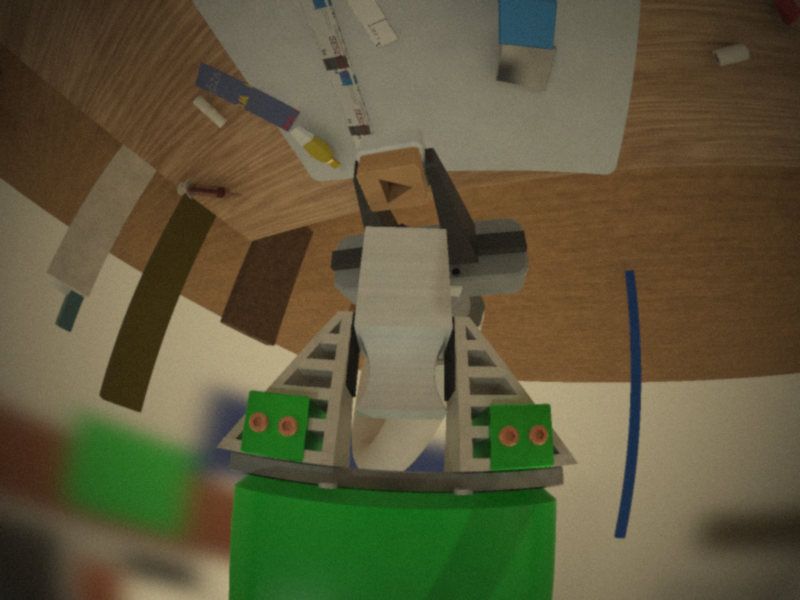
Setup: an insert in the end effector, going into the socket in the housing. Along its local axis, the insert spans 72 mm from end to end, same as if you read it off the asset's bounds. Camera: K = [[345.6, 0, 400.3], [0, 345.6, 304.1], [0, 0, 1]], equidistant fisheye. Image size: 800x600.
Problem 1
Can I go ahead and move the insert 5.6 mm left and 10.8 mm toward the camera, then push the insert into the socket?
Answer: No. Swing the insert's rear end 3° away from the camera, pivoting on its leading end. Turn it 14° counterclockwise, as seen from its rear end. Then make that move, and push it straight in.
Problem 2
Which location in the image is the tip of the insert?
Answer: (405, 228)
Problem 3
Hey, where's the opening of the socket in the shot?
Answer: (393, 190)
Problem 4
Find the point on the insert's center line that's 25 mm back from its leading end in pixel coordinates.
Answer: (404, 281)
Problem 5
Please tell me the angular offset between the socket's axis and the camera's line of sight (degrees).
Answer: 43°
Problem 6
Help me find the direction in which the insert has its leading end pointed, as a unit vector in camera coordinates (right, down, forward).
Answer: [0.03, -0.86, 0.51]
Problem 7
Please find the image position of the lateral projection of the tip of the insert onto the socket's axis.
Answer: (391, 208)
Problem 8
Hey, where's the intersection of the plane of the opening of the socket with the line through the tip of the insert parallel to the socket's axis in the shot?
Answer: (406, 210)
